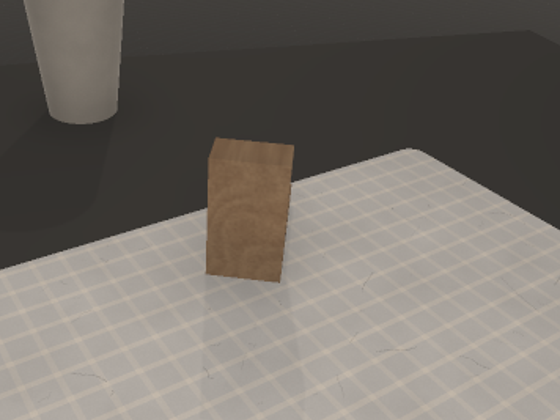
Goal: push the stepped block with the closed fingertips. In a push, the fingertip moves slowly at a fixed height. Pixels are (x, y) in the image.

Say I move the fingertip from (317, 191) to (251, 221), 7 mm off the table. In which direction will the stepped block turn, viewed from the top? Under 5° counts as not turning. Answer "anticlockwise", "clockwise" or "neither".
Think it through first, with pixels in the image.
In the image, it goes mostly left.
The center of mass is at (250, 213). Projected to the push's height, it's at (248, 241).
The push's line passes above the center of mass.
Pushing left, above the center of mass, turns it counterclockwise.
Answer: anticlockwise
